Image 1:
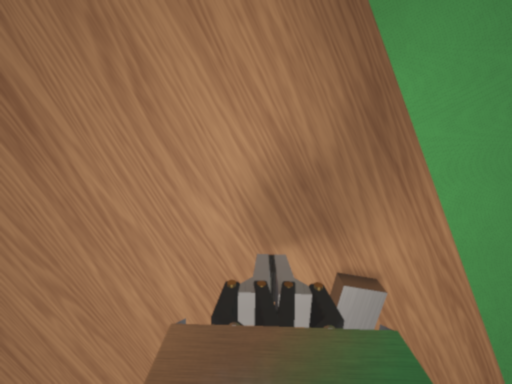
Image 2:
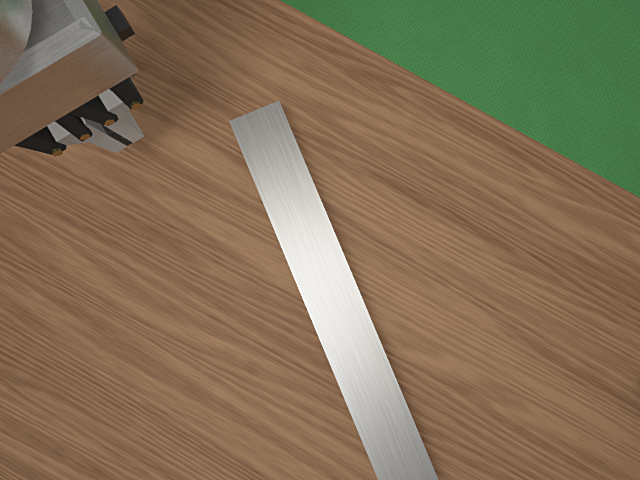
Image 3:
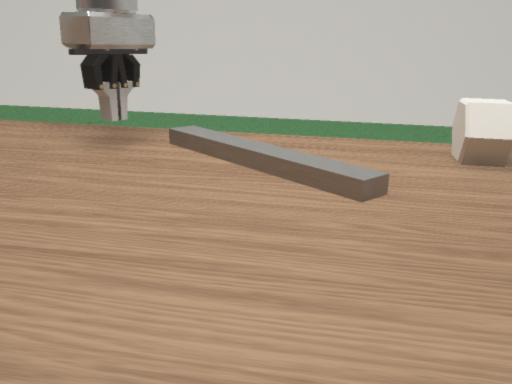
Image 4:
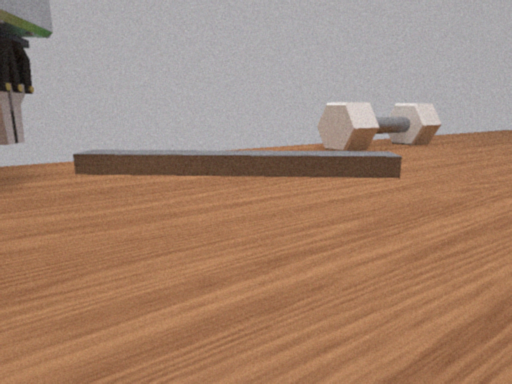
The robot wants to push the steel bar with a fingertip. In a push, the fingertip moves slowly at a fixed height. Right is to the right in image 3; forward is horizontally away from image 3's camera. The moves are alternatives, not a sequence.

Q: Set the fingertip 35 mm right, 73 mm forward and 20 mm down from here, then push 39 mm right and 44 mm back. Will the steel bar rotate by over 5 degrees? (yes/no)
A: no

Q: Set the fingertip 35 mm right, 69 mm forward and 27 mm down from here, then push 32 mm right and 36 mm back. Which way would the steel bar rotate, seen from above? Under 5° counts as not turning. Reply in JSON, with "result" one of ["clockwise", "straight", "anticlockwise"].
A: {"result": "straight"}

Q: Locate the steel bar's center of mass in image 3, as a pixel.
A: (259, 155)

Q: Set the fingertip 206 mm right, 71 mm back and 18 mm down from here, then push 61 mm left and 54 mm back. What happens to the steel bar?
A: It slides, and turns clockwise by about 30° (seen from above).

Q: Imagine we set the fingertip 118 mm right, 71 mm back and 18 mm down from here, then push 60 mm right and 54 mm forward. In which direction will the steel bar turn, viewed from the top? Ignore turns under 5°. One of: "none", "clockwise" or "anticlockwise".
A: clockwise

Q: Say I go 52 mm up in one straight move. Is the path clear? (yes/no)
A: yes

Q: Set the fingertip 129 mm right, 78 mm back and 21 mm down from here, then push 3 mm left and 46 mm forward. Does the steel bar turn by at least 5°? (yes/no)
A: yes

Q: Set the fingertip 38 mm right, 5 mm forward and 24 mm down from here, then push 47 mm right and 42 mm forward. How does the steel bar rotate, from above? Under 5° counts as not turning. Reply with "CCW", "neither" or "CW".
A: CW

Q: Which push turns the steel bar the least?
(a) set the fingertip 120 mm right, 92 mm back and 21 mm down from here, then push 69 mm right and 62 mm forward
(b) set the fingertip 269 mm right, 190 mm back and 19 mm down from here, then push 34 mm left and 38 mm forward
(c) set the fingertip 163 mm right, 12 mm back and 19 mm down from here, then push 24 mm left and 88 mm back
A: (b)

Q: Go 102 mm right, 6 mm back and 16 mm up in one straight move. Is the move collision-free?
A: Yes

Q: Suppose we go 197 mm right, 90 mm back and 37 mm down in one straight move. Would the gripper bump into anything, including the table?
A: Yes.
